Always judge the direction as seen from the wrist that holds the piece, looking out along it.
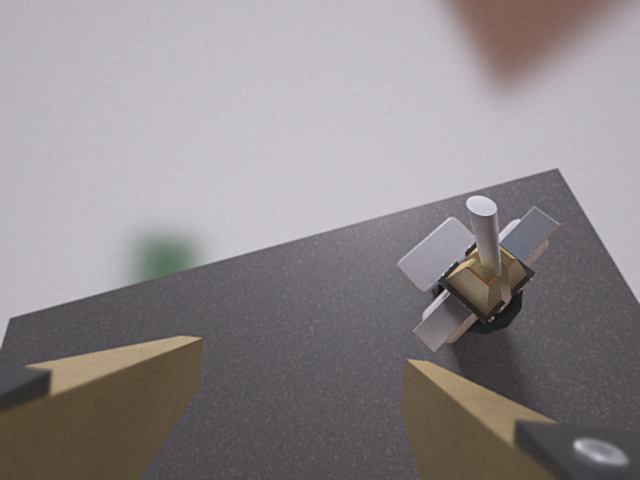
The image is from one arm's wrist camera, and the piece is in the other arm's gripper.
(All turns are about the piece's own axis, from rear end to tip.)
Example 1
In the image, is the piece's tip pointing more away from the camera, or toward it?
toward
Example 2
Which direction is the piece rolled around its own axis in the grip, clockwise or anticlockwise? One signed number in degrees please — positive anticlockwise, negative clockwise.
-14
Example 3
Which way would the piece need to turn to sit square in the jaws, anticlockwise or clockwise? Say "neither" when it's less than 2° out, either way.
anticlockwise
